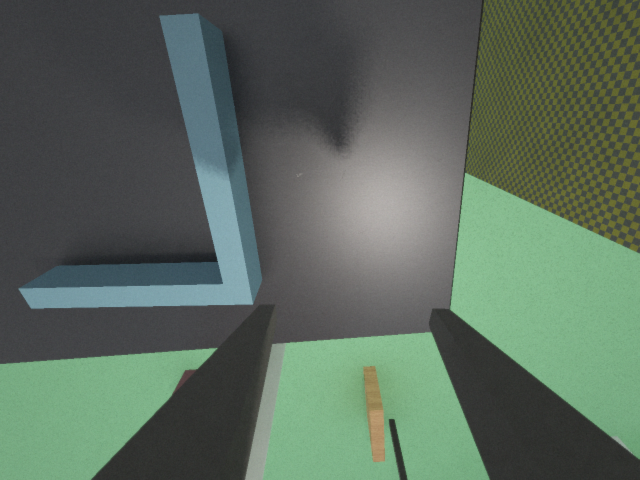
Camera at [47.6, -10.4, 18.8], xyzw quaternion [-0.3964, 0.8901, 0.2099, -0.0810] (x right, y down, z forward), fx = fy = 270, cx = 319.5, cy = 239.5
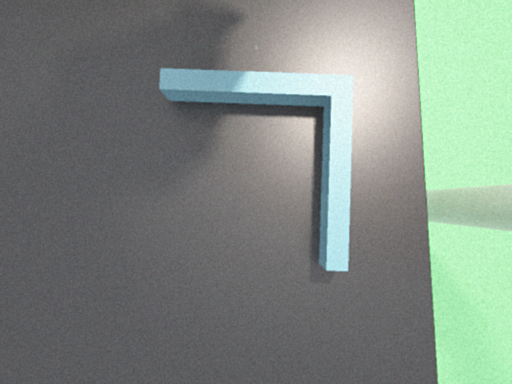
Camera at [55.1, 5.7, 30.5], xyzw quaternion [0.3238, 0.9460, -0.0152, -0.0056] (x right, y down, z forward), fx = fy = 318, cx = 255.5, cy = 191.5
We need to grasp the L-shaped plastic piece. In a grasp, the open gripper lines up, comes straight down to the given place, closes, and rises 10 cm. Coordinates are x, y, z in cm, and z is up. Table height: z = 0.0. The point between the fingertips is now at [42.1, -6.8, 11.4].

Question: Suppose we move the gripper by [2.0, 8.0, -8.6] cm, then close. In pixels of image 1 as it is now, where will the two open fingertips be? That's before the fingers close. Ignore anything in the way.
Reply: [198, 270] and [274, 272]

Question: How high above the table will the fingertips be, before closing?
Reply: 2.8 cm

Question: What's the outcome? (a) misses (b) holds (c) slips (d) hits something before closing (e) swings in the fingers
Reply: b

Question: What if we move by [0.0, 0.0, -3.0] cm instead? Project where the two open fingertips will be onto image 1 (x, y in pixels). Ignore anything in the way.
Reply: [287, 266] and [407, 269]

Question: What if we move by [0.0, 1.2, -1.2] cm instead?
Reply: [261, 307] and [394, 310]

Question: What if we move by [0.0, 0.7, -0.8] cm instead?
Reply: [266, 307] and [407, 311]

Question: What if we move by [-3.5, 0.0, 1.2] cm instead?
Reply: [343, 392] and [497, 397]
